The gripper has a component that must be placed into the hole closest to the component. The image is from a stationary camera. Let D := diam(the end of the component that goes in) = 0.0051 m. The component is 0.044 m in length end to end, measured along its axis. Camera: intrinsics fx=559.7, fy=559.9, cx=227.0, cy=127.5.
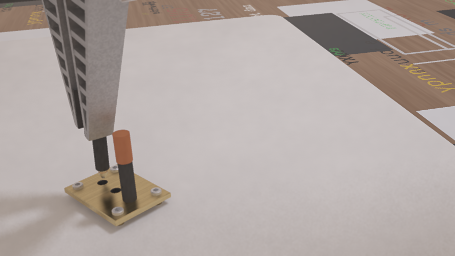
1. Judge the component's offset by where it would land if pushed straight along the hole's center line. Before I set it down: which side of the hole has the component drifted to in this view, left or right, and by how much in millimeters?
Right, 1 millimeter
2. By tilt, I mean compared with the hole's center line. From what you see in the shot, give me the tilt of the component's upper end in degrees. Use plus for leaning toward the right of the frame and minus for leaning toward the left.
2°
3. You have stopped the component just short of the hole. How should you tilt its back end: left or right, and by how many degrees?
Left, 2°
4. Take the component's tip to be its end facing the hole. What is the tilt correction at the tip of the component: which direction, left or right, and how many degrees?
Right, 2°
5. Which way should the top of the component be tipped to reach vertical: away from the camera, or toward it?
away
